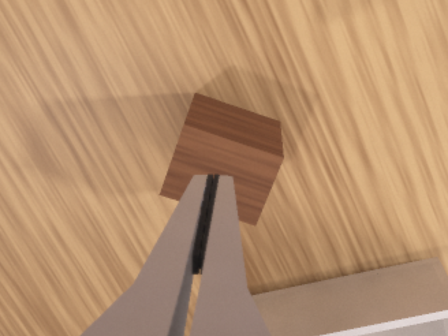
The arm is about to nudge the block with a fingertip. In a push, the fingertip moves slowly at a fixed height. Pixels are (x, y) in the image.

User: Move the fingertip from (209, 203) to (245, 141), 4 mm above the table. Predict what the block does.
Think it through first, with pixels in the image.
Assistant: In the image, it goes mostly up.
The center of mass is at (223, 155). Projected to the push's height, it's at (225, 141).
The push's line passes right of the center of mass.
Pushing up, right of the center of mass, turns it counterclockwise.
Answer: It slides, and turns counterclockwise by about 25° (seen from above).
